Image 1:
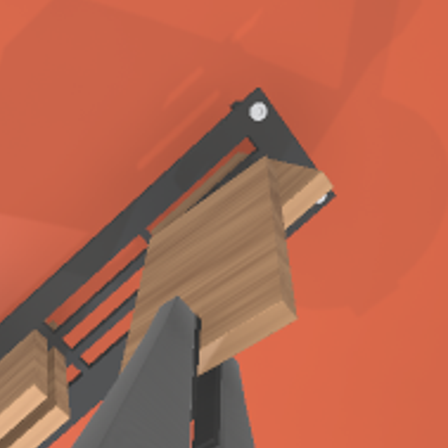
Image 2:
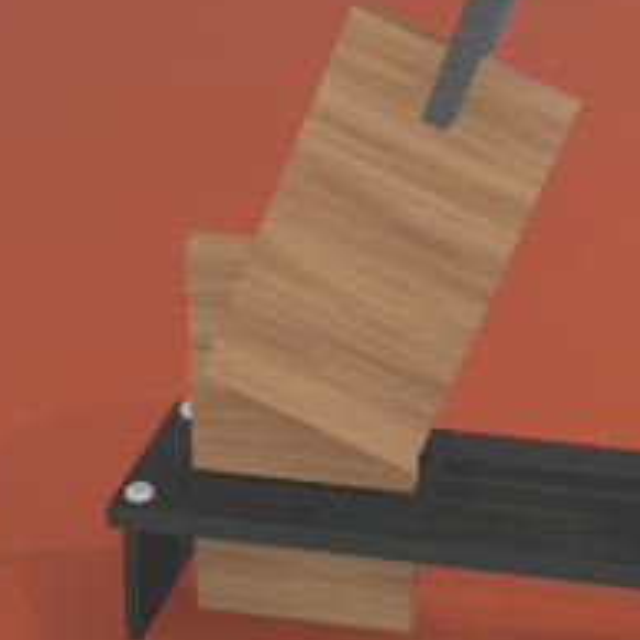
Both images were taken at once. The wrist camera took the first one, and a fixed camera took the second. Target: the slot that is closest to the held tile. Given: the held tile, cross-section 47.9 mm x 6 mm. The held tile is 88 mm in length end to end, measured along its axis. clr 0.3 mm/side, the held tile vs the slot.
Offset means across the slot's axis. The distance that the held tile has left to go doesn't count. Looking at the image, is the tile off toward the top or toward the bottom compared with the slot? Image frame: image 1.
It's off toward the bottom of the image.
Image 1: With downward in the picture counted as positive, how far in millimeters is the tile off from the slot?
+3.3 mm
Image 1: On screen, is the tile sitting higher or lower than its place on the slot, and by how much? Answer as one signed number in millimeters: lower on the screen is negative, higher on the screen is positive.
-3.3 mm
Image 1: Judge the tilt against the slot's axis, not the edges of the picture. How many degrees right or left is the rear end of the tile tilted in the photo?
14° left.
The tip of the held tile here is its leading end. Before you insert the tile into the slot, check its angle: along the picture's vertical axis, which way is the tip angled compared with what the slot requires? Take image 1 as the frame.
Up
